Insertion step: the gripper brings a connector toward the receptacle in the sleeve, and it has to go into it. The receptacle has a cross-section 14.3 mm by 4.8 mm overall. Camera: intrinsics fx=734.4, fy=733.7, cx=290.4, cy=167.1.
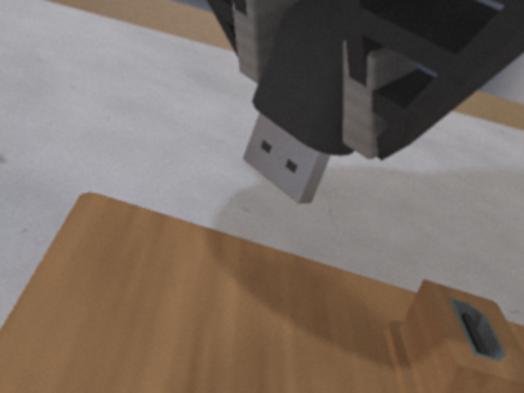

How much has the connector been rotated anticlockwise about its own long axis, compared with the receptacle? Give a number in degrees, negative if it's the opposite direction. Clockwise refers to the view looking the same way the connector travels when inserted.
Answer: +39
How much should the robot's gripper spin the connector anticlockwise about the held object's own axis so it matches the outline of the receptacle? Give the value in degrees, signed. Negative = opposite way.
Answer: -39
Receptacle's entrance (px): (478, 329)
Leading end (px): (279, 181)
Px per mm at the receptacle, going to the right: 6.7
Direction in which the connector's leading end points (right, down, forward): [-0.34, 0.88, 0.33]
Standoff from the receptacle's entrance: 9.9 mm
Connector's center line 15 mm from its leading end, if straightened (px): (314, 91)
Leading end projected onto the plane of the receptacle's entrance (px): (258, 236)
